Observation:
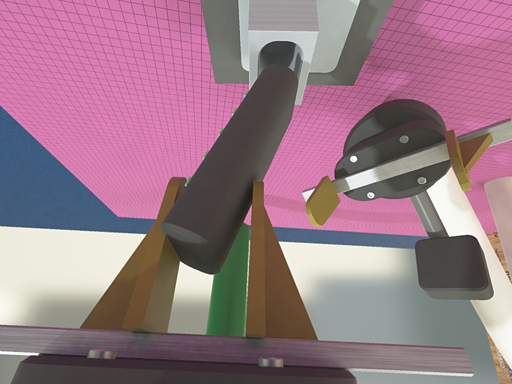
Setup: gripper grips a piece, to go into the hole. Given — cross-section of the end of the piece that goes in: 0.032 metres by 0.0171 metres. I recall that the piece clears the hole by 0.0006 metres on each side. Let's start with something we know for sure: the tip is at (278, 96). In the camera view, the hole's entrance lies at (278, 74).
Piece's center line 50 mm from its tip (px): (234, 175)
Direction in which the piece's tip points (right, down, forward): [0.37, -0.77, 0.52]
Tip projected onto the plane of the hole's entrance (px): (277, 80)
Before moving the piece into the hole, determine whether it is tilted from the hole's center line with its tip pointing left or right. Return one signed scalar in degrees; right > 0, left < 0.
19
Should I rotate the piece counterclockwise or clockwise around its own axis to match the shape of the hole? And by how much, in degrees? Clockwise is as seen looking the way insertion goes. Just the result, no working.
Clockwise, 1°
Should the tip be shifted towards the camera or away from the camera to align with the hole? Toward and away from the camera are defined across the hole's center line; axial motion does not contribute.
Towards
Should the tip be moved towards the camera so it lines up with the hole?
Yes
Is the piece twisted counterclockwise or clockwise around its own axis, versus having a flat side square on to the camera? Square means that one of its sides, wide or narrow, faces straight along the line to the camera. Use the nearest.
Counterclockwise
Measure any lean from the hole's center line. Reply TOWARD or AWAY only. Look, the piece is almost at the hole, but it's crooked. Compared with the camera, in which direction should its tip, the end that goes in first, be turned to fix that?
TOWARD
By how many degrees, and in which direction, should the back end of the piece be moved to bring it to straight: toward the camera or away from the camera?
15°, away from the camera
